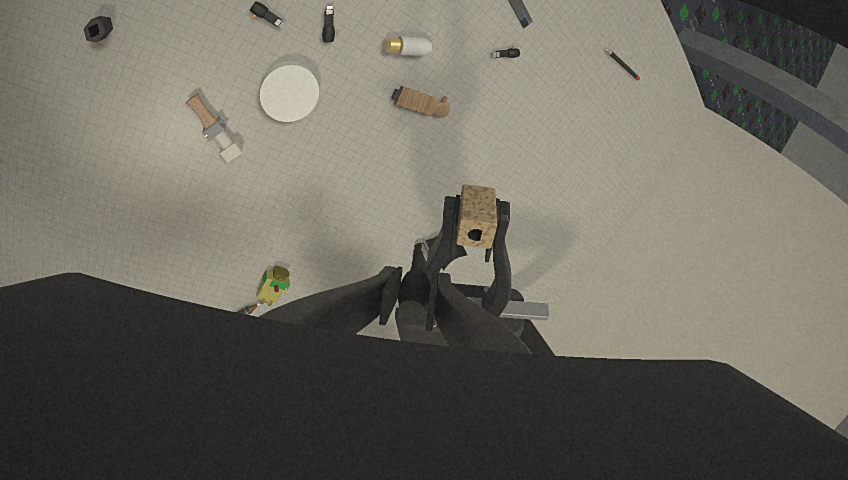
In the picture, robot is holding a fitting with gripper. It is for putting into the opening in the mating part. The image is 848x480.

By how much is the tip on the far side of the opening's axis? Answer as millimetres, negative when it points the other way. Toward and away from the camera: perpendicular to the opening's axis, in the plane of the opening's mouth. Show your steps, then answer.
Tip at (422, 243), opening at (476, 235)
Gap along the axis ≈ 3.1 mm
Pushed straight in, it lands at (423, 238)
Its miss has a component of 7.7 px further from the camera
Scale that way ≈ 1.71 px/mm
Offset = 7.7 / 1.71 = 4.5 mm
=> 4.5

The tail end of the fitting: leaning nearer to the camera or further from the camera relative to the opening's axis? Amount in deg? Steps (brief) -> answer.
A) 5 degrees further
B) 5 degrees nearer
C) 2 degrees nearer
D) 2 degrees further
Tip at (422, 243)
30 mm back along its center line: (413, 299)
If it were straight, that would be at (413, 303)
The difference has a component of 4.2 px nearer to the camera
At about 1.59 px/mm, that's 4.2 / 1.59 = 2.6 mm
Its tail end leans asin(2.6 / 30) = 5° that way, so its tip points further from the camera
=> B

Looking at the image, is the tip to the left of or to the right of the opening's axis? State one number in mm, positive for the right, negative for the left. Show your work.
Tip at (422, 243), opening at (476, 235)
Gap along the axis ≈ 3.1 mm
Pushed straight in, it lands at (423, 238)
Its miss has a component of 52.6 px to the left
Scale that way ≈ 2.44 px/mm
Offset = 52.6 / 2.44 = 21.6 mm
=> -21.6

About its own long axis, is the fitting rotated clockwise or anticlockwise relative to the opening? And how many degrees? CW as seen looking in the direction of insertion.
Anticlockwise, 23 degrees
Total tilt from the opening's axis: 5 degrees
